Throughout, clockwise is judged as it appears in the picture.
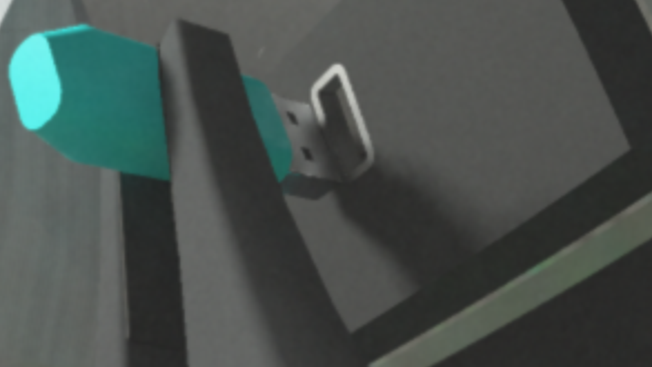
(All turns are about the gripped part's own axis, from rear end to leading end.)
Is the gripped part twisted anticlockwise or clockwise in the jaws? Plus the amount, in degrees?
clockwise, 13 degrees
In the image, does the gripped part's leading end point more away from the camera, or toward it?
away
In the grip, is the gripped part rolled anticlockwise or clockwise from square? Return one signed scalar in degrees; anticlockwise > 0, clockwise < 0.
-13
